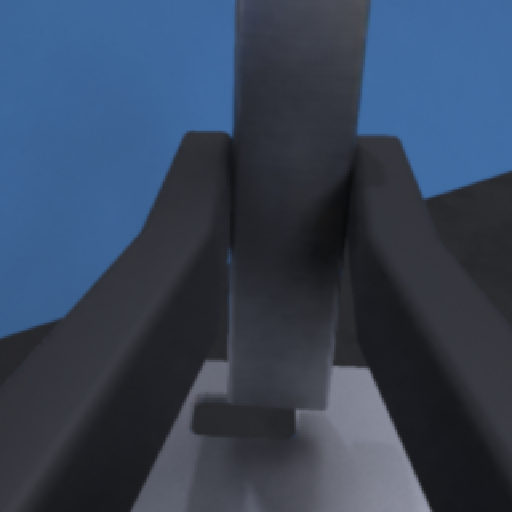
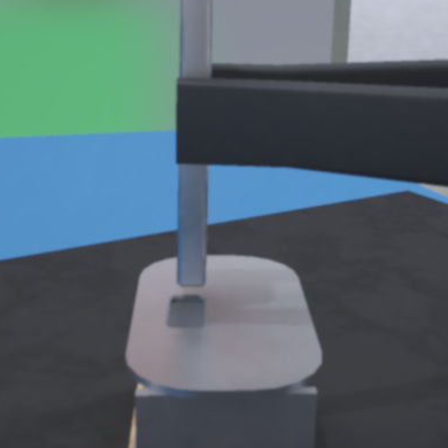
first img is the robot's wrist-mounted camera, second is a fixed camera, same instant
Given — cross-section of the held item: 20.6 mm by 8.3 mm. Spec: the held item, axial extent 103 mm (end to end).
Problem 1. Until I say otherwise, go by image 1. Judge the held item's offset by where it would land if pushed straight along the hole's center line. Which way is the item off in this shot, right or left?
It's off to the right.
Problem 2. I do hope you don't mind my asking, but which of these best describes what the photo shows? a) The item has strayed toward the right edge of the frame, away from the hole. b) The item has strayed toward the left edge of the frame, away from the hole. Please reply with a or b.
a
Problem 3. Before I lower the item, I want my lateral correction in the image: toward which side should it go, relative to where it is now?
The left.
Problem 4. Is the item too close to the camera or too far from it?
Too close
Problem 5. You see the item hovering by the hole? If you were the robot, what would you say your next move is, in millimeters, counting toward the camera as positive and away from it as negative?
-1.5 mm
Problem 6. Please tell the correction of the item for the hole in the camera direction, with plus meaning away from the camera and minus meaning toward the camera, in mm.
+1.5 mm
